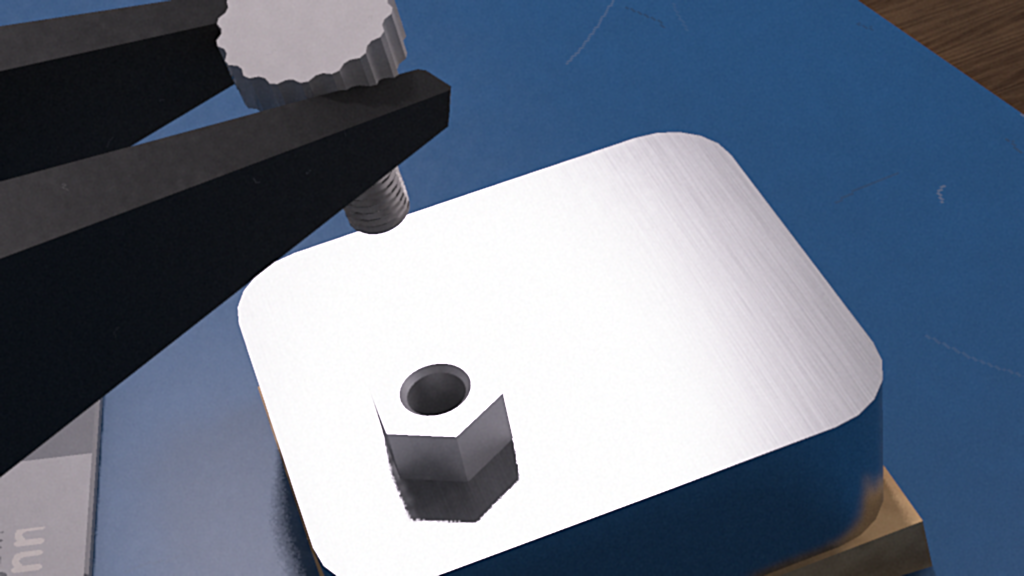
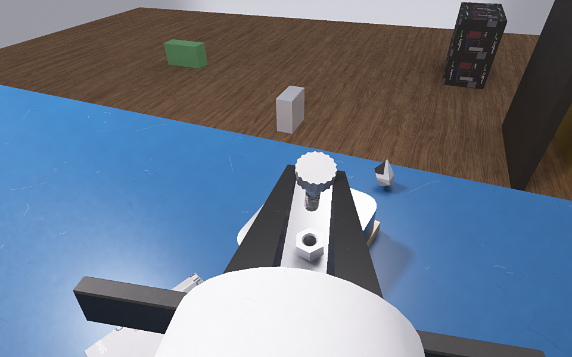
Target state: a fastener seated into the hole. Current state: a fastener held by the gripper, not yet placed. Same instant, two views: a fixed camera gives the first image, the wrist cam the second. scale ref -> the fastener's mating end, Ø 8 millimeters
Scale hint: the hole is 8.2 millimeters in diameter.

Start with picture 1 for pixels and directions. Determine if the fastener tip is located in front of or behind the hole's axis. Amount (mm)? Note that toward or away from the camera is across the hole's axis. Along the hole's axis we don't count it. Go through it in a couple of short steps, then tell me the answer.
Picture 1: tip at (379, 210), hole at (435, 389)
Picture 2: tip at (311, 205), hole at (309, 239)
Let g be the gap along the axis, d the offset away from picture 1's camera, and s the offset to the right in picture 1
s ≈ -1.1 mm
In picture 1 it looks 22.6 mm out along the axis: 0.71 g + 0.7 d = 22.6
In picture 2 it looks 2.2 mm across the axis (right is positive): -0.76 d + 0.65 s = 2.2
Solving: g = 35.6 mm, d = -3.8 mm
=> 3.8 mm in front
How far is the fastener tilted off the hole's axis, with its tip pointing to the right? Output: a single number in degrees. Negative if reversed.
4
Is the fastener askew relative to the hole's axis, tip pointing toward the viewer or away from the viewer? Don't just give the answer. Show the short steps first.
Tip at (379, 210)
30 mm back along its center line: (312, 38)
If it were straight, that would be at (323, 2)
The difference has a component of 27.2 px toward the viewer
At about 4.96 px/mm, that's 27.2 / 4.96 = 5.5 mm
Its tail end leans asin(5.5 / 30) = 11° that way, so its tip points away from the viewer
=> away
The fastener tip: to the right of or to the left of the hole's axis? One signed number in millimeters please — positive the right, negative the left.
-1.1
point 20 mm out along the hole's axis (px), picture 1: (406, 282)
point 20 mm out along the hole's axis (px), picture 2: (308, 219)
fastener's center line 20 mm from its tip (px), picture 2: (314, 184)
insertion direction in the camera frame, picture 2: [0.10, 0.71, 0.70]
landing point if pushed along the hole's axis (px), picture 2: (313, 243)
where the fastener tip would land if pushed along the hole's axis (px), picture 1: (432, 410)
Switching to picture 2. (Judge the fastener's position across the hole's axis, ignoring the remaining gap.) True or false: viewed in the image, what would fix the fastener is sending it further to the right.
False
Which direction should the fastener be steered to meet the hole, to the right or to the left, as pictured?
It should be steered to the left.
